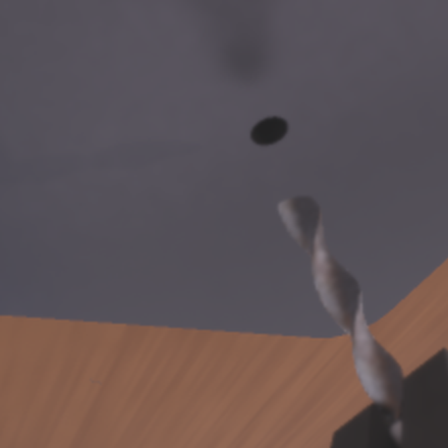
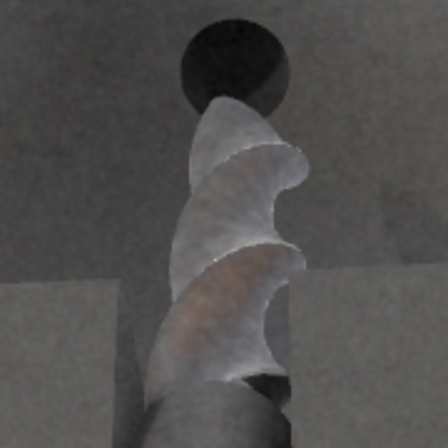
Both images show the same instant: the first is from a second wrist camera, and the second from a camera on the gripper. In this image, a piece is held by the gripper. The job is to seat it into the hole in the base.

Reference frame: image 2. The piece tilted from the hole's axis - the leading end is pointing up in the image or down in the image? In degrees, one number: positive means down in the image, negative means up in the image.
0.6

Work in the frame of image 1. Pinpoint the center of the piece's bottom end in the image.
(295, 203)

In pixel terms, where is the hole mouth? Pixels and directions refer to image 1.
(269, 131)

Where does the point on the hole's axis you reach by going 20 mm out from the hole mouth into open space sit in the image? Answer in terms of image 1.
(314, 254)

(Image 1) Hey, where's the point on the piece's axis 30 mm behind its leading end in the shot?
(390, 394)

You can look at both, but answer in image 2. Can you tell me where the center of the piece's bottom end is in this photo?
(252, 143)

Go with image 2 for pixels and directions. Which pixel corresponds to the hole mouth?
(235, 73)

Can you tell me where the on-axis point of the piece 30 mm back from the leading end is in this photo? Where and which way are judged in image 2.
(222, 401)

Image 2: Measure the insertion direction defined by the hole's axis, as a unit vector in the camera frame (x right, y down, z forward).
[-0.16, -0.42, 0.90]

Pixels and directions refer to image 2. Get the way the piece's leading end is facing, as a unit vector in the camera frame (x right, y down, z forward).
[-0.06, -0.41, 0.91]

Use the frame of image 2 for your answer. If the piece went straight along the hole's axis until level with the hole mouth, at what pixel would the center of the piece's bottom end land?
(235, 73)

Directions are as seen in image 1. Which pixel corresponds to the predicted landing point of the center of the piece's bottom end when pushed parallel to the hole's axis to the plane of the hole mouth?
(269, 131)
